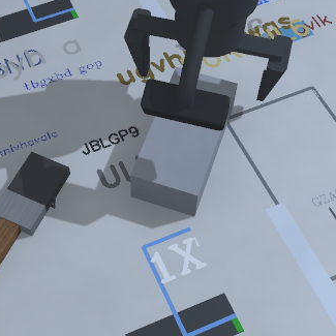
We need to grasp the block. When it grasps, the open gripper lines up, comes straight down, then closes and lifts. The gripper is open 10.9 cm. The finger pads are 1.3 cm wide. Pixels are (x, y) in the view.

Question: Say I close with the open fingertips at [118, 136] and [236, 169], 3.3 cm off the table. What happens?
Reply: It's held firmly, and lifts cleanly.
